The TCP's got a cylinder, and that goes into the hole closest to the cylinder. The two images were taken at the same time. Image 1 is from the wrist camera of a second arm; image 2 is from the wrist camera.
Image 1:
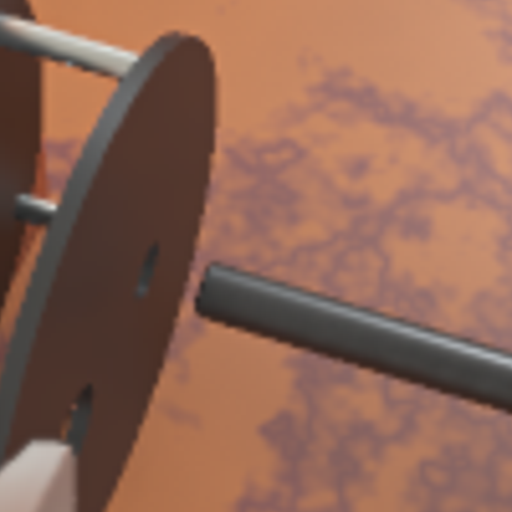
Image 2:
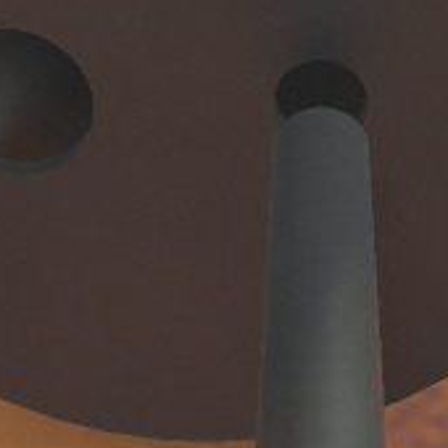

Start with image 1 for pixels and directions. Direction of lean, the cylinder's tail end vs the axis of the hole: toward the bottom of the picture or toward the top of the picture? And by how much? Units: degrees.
0°
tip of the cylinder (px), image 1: (202, 288)
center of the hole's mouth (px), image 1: (147, 271)
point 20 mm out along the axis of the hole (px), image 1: (260, 306)
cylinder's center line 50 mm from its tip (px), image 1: (493, 377)
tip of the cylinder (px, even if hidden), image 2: (320, 147)
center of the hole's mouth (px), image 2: (320, 103)
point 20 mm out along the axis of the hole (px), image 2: (320, 197)
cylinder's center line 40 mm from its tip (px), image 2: (321, 387)
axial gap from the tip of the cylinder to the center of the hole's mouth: 10 mm
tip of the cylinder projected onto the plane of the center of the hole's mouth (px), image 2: (320, 103)
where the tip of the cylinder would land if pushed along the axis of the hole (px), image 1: (147, 271)
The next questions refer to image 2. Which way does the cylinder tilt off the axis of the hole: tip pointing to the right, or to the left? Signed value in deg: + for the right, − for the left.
0
